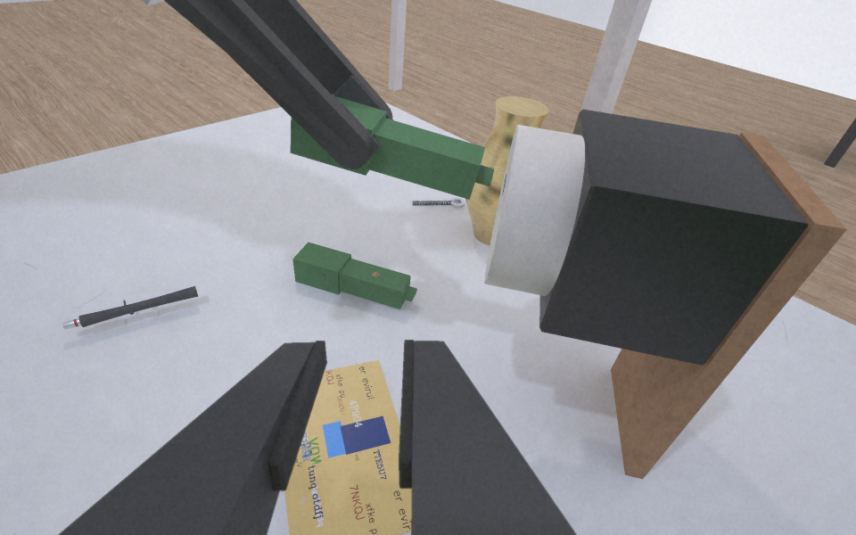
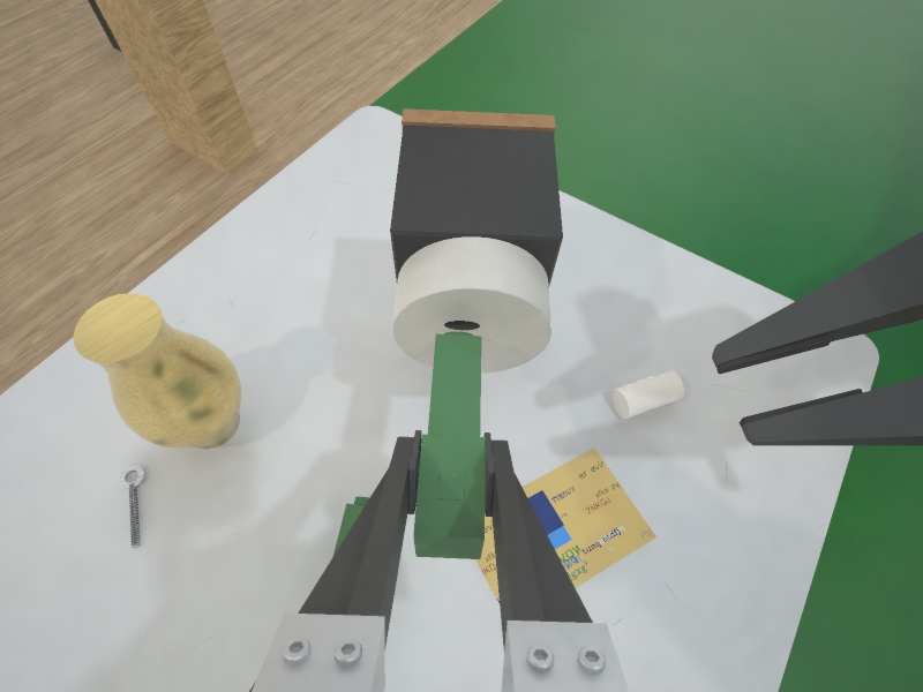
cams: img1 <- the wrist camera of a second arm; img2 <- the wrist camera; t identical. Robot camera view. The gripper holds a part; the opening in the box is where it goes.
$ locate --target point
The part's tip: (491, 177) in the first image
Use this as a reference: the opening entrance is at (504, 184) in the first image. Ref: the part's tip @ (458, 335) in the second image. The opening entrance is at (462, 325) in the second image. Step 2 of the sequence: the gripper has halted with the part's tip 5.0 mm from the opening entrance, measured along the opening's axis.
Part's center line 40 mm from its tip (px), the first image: (389, 147)
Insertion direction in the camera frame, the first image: [0.98, 0.20, -0.09]
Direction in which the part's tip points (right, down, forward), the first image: [0.96, 0.29, -0.02]
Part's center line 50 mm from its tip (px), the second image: (452, 465)
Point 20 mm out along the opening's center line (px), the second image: (460, 374)
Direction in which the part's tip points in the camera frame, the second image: [0.03, -0.80, 0.60]
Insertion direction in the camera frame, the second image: [0.03, -0.87, 0.50]
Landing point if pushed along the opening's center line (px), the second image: (459, 323)
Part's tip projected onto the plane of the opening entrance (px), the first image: (505, 180)
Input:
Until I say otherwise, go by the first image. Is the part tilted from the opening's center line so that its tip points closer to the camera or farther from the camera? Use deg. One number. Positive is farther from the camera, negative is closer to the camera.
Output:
3
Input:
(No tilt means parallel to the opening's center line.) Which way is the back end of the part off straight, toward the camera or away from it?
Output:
Toward the camera, by 3°.
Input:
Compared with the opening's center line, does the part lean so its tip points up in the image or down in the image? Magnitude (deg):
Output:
Down, 6°
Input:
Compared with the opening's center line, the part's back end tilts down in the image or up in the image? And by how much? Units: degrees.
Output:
Up, 6°
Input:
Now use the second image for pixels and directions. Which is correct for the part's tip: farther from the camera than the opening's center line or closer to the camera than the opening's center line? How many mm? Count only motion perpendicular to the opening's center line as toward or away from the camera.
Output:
Closer, 1 mm
